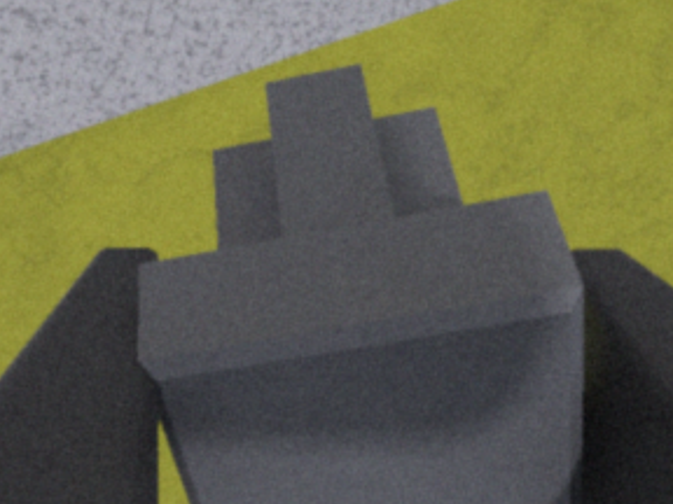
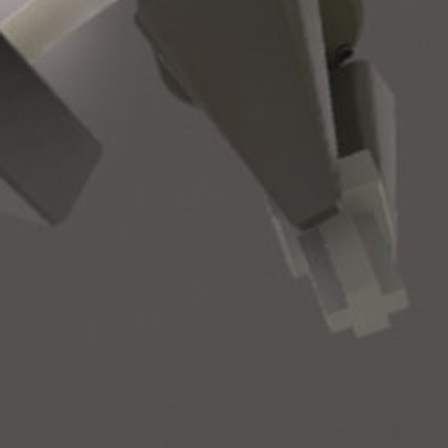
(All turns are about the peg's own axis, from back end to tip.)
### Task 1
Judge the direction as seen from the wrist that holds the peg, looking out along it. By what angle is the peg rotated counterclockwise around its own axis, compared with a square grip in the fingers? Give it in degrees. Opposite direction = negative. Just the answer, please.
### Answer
14

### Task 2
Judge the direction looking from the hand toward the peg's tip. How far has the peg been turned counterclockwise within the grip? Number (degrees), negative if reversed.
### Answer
14

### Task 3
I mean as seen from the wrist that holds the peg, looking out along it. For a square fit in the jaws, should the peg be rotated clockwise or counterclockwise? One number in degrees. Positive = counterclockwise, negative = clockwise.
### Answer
-14

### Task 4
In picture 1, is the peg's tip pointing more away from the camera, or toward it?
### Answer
Away
